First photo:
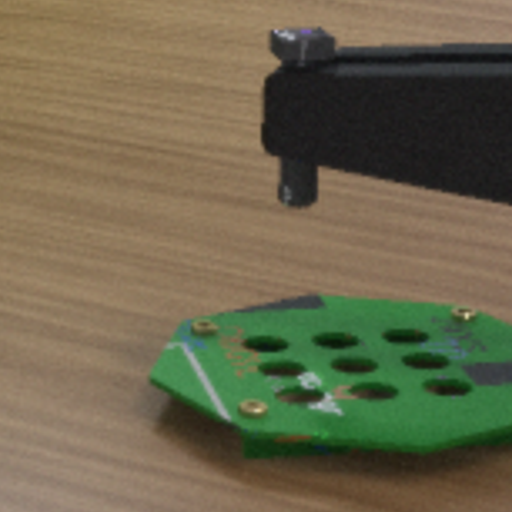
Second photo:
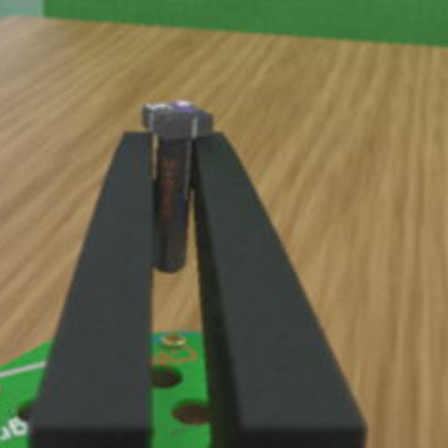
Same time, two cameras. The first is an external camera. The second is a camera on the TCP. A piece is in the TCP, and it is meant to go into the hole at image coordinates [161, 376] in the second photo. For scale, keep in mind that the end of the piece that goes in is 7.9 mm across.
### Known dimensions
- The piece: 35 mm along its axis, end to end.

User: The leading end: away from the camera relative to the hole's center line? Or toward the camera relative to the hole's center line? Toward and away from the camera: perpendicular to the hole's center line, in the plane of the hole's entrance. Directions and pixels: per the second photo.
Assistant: toward
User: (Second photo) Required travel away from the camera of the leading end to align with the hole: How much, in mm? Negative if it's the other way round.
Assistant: +5.3
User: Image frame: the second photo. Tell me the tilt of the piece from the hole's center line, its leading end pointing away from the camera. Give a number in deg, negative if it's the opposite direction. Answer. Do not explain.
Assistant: -2
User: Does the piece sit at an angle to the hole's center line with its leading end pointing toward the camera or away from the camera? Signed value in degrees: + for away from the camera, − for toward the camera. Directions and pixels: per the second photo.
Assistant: -2
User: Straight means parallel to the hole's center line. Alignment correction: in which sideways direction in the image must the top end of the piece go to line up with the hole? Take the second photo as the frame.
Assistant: Left
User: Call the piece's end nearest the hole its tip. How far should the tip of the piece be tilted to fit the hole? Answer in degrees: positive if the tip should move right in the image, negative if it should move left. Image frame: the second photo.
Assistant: +2°
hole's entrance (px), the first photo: [265, 344]
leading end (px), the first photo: [297, 205]
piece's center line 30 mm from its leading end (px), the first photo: [301, 59]
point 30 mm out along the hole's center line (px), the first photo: [271, 207]
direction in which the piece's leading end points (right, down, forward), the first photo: [0.03, 0.92, 0.38]
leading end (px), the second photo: [167, 268]
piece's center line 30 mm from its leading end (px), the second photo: [176, 134]
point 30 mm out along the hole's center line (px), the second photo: [164, 260]
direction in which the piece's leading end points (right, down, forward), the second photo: [-0.06, 0.94, 0.33]
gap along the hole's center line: 30.8 mm
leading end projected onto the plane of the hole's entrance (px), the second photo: [164, 389]
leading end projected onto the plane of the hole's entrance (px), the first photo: [291, 346]
